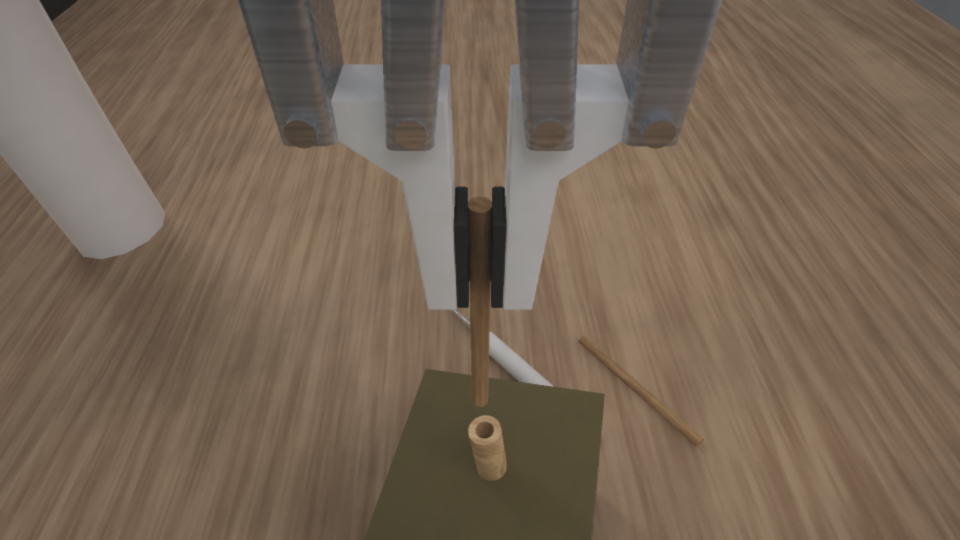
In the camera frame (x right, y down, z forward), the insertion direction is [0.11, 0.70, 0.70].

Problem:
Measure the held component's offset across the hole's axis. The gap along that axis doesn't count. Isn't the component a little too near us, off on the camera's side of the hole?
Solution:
No

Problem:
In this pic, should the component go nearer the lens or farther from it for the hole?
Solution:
Nearer

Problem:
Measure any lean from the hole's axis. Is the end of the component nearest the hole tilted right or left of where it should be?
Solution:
left

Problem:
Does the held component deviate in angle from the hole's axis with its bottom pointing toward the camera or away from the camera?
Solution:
away

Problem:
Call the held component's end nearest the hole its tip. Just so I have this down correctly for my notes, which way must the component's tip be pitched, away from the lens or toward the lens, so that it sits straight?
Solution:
Toward
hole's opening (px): [484, 430]
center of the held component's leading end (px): [479, 399]
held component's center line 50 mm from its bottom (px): [479, 274]
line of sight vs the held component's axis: 30 degrees
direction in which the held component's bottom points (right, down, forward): [0.00, 0.68, 0.74]
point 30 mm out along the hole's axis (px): [470, 361]
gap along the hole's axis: 0.4 mm
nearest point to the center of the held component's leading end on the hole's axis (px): [484, 429]
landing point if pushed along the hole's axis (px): [480, 400]
